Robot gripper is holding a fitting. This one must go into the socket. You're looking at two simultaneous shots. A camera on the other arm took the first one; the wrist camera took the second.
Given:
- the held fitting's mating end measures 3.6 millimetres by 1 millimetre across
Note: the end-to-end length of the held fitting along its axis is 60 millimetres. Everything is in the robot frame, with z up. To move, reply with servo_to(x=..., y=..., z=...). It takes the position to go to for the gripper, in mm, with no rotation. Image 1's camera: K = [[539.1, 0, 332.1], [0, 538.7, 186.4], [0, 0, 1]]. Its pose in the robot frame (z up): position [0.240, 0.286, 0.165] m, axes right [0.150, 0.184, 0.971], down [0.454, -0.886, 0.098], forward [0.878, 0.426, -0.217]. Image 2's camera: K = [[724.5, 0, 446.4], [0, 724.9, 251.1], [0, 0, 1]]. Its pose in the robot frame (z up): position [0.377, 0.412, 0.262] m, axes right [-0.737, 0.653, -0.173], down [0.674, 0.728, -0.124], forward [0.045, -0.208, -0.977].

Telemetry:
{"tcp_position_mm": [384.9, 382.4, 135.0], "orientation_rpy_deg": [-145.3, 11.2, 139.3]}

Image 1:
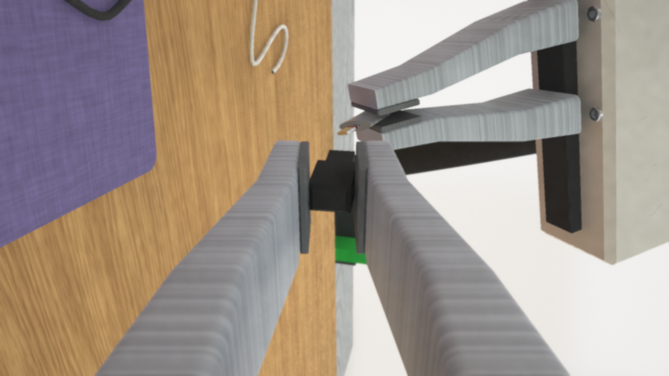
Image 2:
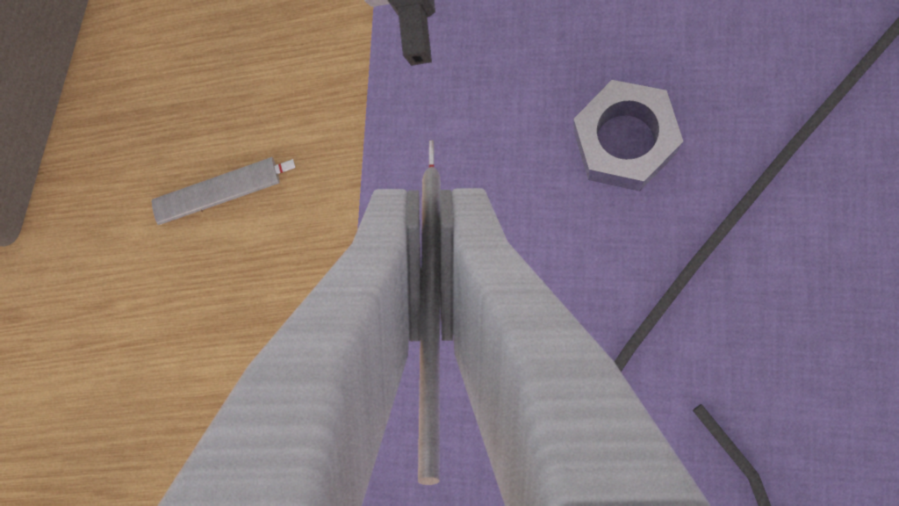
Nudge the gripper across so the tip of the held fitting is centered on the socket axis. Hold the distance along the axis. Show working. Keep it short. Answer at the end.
Now at [384.9, 382.4, 135.0]
Move by [0.6, -0.2, 2.0]
x: 384.9 + 0.6 = 385.5
y: 382.4 - 0.2 = 382.2
z: 135.0 + 2.0 = 137.0
Final answer: servo_to(x=385.5, y=382.2, z=137.0)
